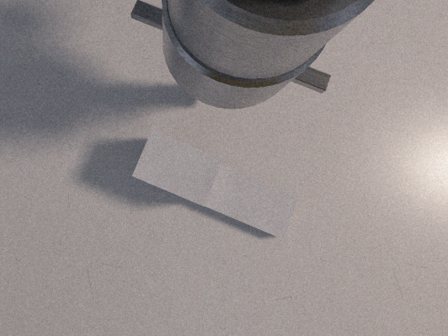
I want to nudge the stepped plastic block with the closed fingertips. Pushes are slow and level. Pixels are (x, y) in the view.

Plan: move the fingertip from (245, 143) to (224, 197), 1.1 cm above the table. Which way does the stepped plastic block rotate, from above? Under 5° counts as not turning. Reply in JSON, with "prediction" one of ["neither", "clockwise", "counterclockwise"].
{"prediction": "clockwise"}

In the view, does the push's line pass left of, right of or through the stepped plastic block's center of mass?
Right of it

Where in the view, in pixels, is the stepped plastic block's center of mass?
(197, 178)

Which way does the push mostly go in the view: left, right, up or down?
down
